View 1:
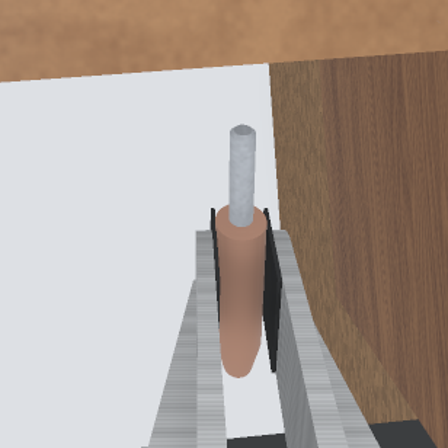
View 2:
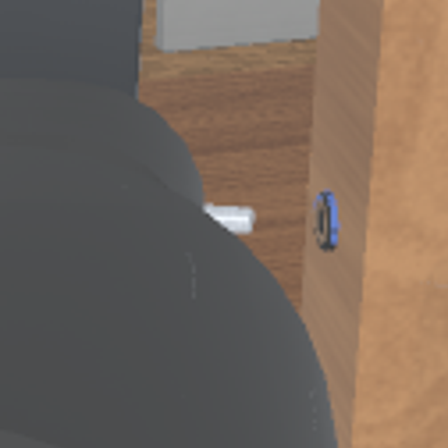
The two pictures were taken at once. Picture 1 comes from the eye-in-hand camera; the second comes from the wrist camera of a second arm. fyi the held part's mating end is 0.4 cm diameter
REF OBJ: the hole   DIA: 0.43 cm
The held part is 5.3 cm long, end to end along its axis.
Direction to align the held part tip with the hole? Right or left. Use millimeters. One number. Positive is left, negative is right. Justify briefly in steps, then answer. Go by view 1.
Tip at x=243, y=129, hole at x=252, y=40
Gap along the axis ≈ 12.4 mm
Pushed straight in, it lands at x=239, y=49
Its miss has a component of 13.3 px left
Scale that way ≈ 6.59 px/mm
Offset = 13.3 / 6.59 = 2.0 mm
Answer: -2.0

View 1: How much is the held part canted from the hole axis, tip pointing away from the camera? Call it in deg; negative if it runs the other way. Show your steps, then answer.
Tip at x=243, y=129
50 mm back along its center line: x=237, y=351
If it were straight, that would be at x=255, y=417
The difference has a component of 56.3 px farther from the camera
At about 4.5 px/mm, that's 56.3 / 4.5 = 12.5 mm
Its rear end leans asin(12.5 / 50) = 14° that way, so its tip points closer to the camera
Answer: -14

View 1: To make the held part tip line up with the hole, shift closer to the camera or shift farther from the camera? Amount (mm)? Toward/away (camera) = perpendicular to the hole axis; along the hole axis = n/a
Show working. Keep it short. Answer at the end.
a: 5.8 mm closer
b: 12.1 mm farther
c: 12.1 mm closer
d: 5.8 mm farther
View 1: tip at x=243, y=129, hole at x=252, y=40
View 2: tip at x=253, y=220, hole at x=321, y=221
Let g be the gap along the axis, d the offset away from view 1's camera, and s the offset to the right in view 1
s ≈ -2.0 mm
In view 1 it looks 13.4 mm out along the axis: 0.98 g - 0.22 d = 13.4
In view 2 it looks 10.5 mm out along the axis: 0.97 g + 0.24 d + 0.06 s = 10.5
Solving: g = 12.4 mm, d = -5.8 mm
Answer: d

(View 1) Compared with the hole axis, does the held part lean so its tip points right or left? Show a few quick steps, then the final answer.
Tip at x=243, y=129
50 mm back along its center line: x=237, y=351
If it were straight, that would be at x=255, y=417
The difference has a component of 16.4 px left
At about 5.71 px/mm, that's 16.4 / 5.71 = 2.9 mm
Its rear end leans asin(2.9 / 50) = 3° that way, so its tip points right
Answer: Right

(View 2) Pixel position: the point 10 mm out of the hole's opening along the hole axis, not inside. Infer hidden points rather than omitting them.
x=260, y=224

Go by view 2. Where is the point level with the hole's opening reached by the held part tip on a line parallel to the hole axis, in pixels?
x=330, y=217

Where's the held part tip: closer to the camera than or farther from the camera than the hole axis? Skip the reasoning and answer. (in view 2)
Closer

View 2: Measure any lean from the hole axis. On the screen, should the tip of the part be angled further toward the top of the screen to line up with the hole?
Yes

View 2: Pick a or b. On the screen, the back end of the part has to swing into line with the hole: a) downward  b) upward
a
